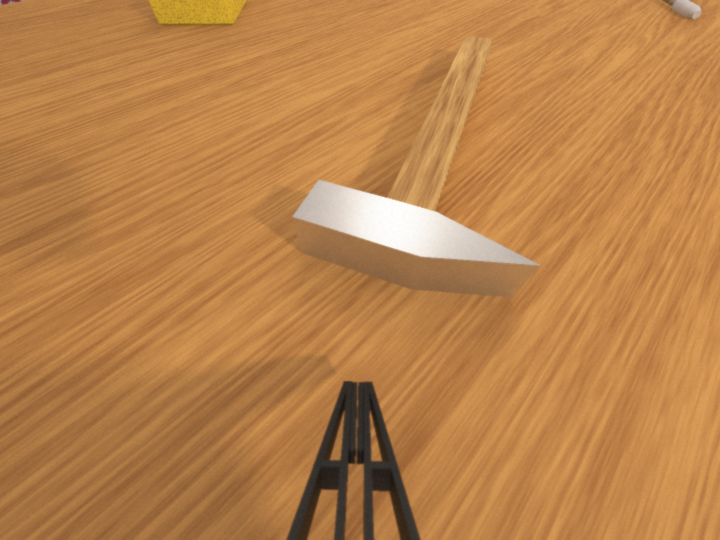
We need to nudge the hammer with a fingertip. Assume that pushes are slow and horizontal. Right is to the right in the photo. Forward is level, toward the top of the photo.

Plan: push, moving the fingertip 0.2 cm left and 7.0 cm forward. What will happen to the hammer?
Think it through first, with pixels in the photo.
The push goes from (357, 387) to (354, 221).
In the photo, it goes mostly up.
The center of mass is at (399, 218).
The push's line passes left of the center of mass.
Pushing up, left of the center of mass, turns it clockwise.
Answer: It slides, and turns clockwise by about 15° (seen from above).
